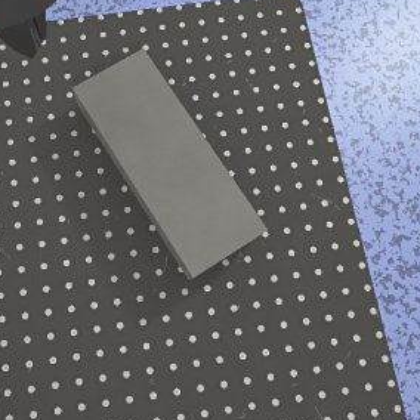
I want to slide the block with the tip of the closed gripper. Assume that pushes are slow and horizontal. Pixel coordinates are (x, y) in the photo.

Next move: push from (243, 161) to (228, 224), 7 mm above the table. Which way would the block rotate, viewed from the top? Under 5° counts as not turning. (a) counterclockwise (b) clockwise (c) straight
b
